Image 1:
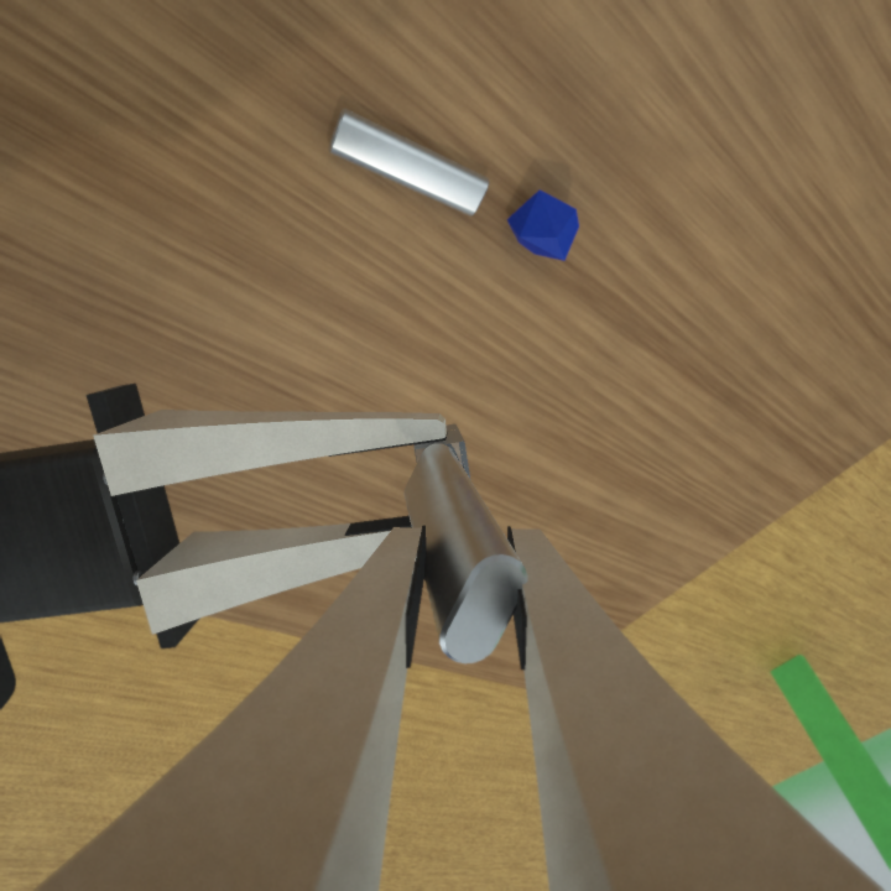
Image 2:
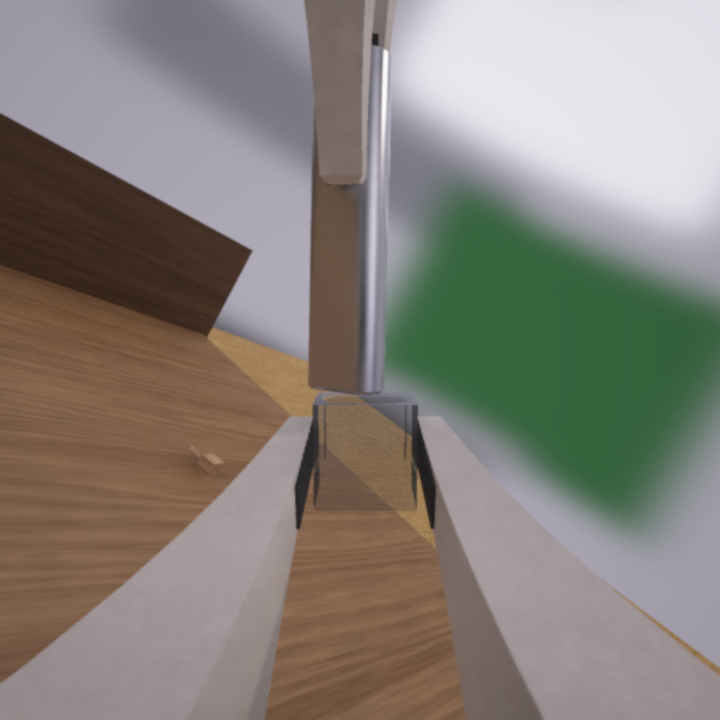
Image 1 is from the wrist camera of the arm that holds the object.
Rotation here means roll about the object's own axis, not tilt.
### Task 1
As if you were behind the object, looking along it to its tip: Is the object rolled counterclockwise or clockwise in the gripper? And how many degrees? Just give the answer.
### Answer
clockwise, 27°
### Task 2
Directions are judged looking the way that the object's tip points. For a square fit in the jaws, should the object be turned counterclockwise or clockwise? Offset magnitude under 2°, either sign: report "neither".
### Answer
counterclockwise
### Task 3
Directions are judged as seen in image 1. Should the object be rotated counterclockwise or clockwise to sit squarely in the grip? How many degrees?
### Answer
counterclockwise, 27°
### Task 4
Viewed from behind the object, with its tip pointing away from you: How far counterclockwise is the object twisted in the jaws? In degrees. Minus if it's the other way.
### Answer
-27
